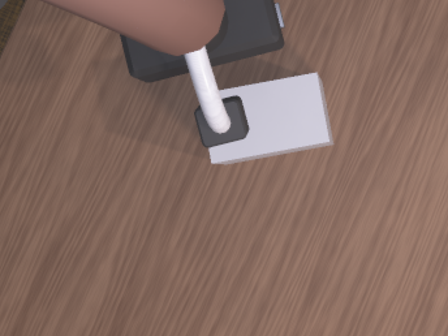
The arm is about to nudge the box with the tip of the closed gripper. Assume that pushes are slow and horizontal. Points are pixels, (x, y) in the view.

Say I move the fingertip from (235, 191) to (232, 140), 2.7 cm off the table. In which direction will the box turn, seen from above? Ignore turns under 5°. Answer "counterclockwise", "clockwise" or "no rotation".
clockwise
